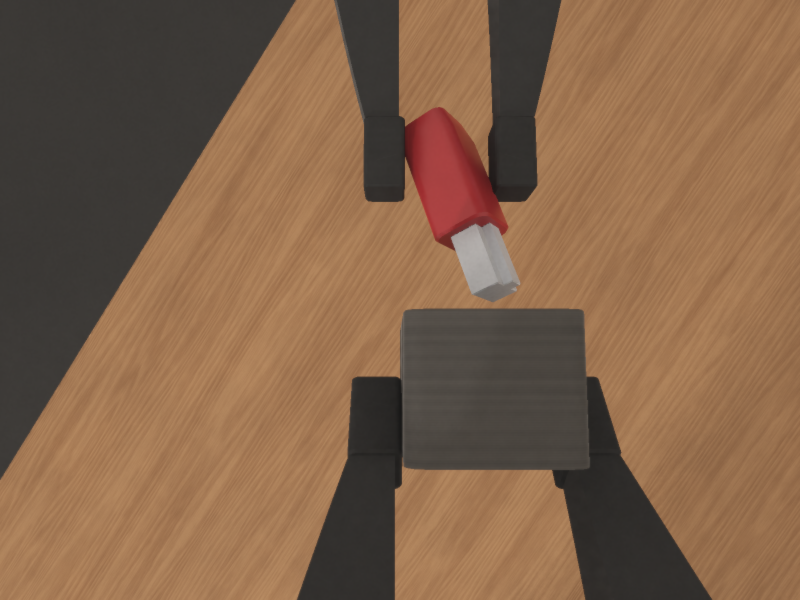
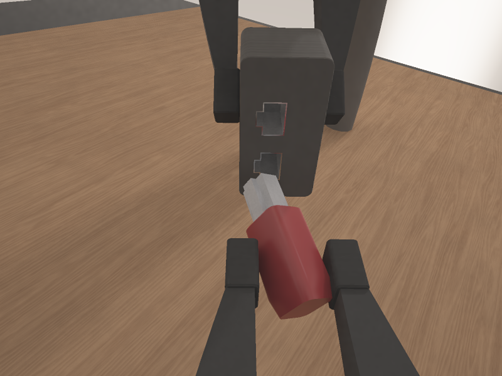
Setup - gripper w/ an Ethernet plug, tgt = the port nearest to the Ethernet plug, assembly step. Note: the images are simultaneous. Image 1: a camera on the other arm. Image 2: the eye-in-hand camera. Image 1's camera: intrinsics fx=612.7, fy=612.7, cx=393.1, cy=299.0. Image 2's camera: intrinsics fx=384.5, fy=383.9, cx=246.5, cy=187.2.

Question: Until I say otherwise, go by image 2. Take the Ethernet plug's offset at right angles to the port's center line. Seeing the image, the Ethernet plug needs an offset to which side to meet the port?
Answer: The right

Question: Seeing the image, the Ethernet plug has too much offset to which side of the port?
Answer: The left

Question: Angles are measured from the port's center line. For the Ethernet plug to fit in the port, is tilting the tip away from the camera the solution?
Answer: Yes

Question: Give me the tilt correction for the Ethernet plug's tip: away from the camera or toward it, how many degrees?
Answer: Away from the camera, 16°

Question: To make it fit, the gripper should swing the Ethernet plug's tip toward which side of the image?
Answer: Right

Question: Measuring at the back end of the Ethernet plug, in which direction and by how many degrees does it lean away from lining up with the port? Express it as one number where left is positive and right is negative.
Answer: -15°

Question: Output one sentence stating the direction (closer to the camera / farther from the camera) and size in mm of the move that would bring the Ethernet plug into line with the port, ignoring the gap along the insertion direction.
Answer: Move it 1.3 mm closer to the camera.

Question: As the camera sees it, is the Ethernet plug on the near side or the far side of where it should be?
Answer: the far side

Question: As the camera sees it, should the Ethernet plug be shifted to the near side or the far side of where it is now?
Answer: the near side

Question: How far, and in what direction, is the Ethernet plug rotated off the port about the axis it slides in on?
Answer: 31 degrees clockwise
